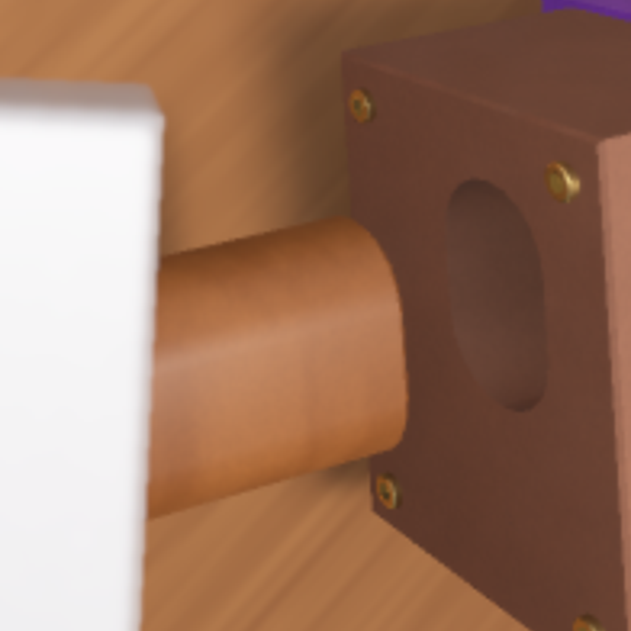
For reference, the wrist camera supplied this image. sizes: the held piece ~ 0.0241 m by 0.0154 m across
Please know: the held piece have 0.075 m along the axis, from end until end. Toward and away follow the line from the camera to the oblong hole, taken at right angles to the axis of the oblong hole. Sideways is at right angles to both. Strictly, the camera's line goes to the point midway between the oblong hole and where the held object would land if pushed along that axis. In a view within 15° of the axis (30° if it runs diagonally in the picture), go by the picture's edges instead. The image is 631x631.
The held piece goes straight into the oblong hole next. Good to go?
Yes. It's lined up and straight, so slide it straight in.

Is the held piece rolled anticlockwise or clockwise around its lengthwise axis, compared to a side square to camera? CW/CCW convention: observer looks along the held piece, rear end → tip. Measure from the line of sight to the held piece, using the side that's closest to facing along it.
clockwise

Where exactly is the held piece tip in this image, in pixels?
(365, 330)

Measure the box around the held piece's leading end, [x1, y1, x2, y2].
[325, 222, 407, 438]

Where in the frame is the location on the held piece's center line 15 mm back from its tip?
(240, 362)

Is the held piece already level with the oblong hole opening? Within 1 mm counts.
no

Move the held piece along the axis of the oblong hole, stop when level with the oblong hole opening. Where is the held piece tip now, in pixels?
(496, 295)
